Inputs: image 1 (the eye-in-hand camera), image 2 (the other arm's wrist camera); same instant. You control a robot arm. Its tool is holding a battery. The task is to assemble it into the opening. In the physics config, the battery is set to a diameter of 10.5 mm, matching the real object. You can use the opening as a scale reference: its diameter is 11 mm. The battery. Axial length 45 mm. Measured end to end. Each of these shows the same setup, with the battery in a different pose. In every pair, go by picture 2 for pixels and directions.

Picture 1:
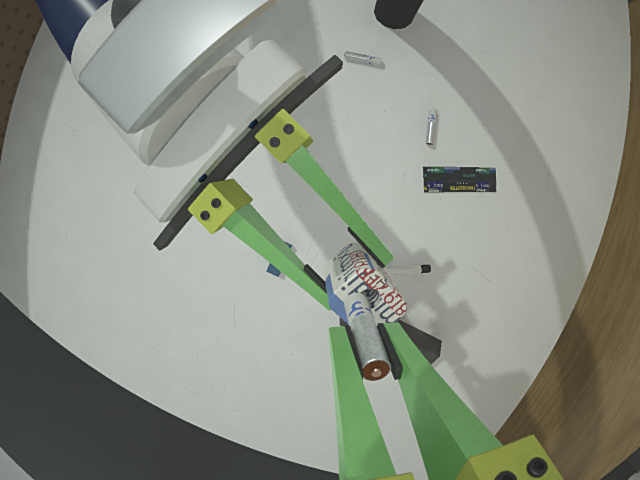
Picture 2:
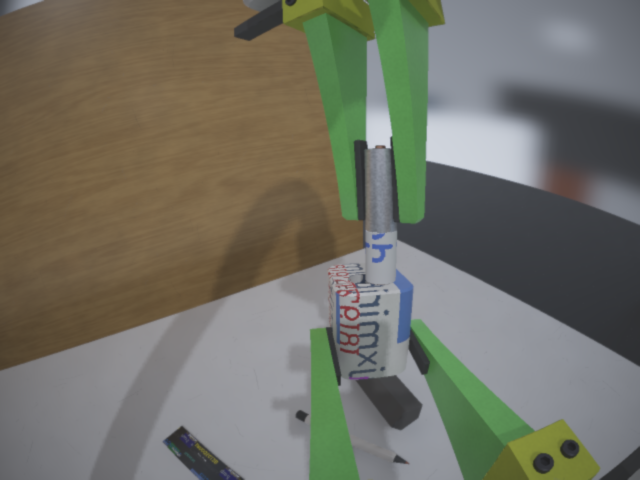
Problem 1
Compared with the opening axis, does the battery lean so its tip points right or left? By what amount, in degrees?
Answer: 0 degrees

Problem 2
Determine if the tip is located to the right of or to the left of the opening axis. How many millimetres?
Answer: 5.9 mm right
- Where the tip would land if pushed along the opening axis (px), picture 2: [380, 280]
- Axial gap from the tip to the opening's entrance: 0.2 mm

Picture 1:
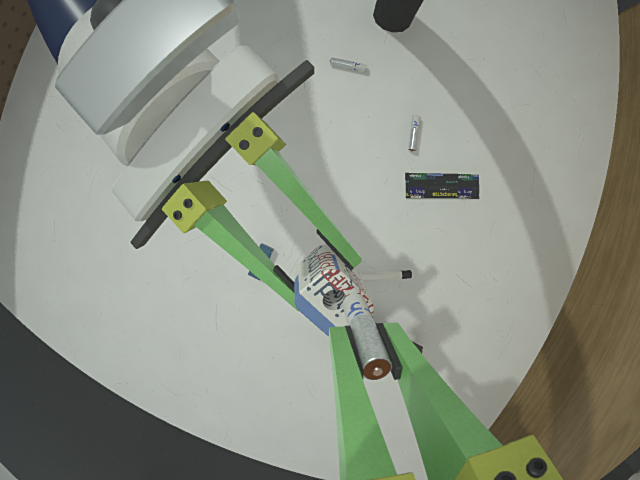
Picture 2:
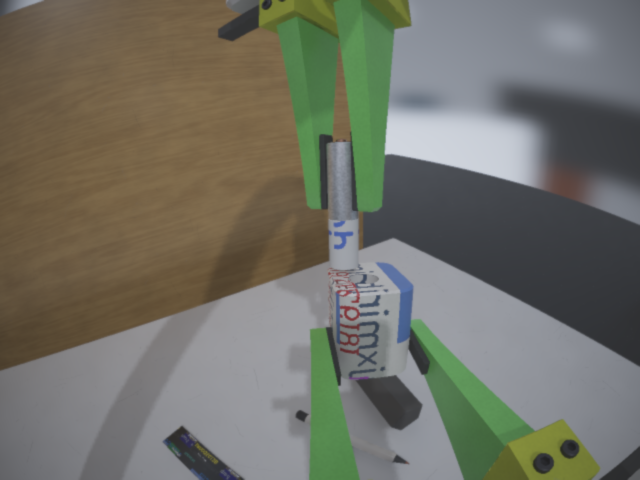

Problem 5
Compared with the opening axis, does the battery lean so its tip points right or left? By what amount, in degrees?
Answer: 0 degrees

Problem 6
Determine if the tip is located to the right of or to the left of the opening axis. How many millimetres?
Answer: 7.0 mm left
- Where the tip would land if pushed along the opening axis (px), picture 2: [344, 274]
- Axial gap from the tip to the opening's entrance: 3.1 mm
